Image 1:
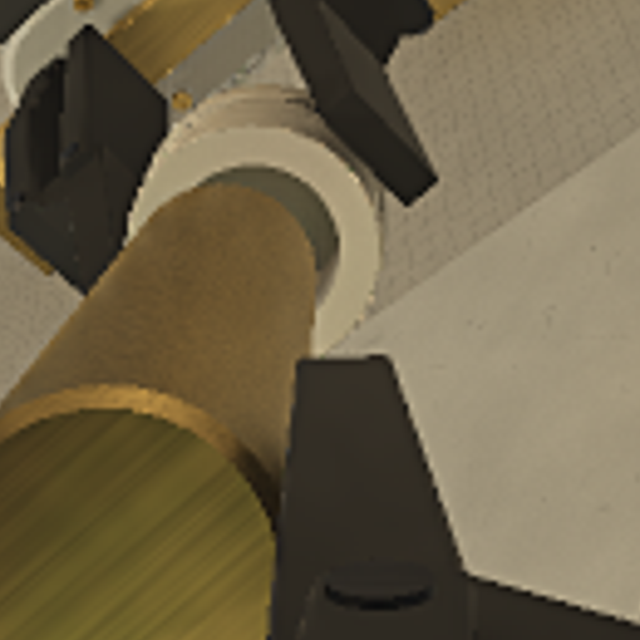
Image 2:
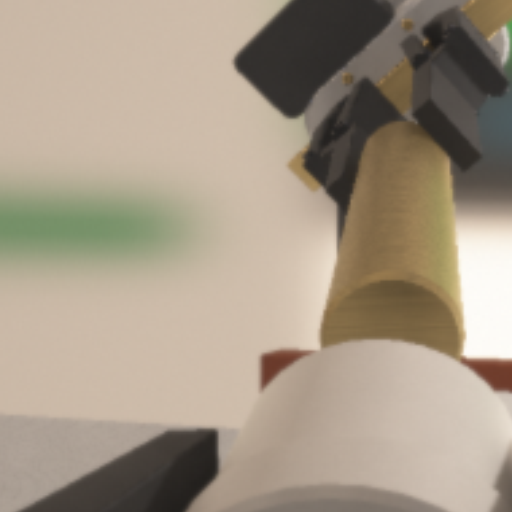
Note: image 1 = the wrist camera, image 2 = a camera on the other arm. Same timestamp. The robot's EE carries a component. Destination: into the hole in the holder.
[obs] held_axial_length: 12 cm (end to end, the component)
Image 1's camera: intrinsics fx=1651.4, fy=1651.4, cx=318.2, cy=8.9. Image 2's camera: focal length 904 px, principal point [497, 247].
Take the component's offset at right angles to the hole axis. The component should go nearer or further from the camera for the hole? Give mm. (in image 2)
Further, 4 mm.
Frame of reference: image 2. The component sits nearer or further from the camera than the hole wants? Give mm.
Nearer, 4 mm.
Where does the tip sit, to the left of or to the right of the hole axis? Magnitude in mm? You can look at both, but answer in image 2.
left, 2 mm
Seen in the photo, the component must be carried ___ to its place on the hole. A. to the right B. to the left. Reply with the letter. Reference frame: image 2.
A
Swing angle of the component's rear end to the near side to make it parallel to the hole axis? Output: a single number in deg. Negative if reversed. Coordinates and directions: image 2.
-1
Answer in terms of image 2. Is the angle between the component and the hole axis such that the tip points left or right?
right
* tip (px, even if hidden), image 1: [222, 276]
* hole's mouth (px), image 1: [253, 251]
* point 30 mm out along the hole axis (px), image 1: [238, 298]
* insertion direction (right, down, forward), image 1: [0.03, -0.08, 1.00]
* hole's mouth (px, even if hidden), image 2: [381, 466]
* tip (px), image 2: [392, 340]
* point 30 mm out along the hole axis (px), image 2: [399, 374]
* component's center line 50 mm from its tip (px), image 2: [399, 243]
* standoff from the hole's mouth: 34 mm
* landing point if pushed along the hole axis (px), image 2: [370, 439]
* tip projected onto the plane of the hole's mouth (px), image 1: [241, 224]
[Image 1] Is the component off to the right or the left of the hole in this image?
The left
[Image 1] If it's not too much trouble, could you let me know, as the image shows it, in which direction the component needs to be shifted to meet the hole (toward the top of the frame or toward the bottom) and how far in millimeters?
Toward the bottom of the frame, 4 mm
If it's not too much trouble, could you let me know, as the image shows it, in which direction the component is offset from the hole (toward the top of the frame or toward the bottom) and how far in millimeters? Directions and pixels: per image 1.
Toward the top of the frame, 4 mm
